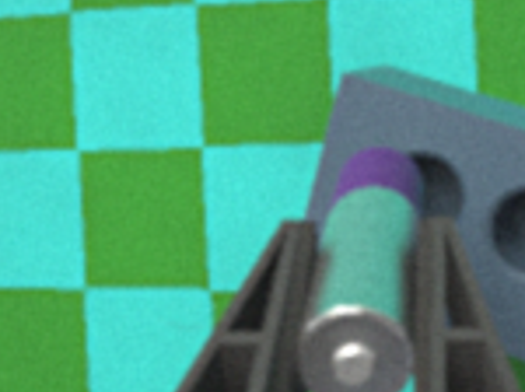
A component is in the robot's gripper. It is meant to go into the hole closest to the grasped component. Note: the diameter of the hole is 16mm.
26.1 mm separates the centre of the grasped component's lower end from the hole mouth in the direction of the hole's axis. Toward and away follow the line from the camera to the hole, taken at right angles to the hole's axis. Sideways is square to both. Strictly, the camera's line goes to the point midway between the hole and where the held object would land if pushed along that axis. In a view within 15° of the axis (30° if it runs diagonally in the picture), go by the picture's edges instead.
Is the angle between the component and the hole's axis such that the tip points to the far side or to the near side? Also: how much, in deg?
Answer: 6 degrees to the far side
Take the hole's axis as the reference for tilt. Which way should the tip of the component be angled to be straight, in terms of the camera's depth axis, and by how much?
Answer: Toward the camera, 6°
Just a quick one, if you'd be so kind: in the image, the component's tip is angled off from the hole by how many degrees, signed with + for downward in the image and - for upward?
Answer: -21°
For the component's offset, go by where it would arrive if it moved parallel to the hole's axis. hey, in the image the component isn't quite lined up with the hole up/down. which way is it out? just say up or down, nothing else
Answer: up
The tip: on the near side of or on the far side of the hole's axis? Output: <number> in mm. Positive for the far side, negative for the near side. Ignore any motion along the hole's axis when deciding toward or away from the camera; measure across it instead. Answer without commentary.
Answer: -4.1
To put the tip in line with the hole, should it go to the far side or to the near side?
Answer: far side
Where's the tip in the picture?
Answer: (380, 185)
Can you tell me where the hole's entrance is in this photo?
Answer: (422, 197)
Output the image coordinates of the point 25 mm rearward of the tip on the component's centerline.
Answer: (369, 258)
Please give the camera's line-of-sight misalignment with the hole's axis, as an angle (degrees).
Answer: 20
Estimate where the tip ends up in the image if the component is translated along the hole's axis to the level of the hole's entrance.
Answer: (425, 161)
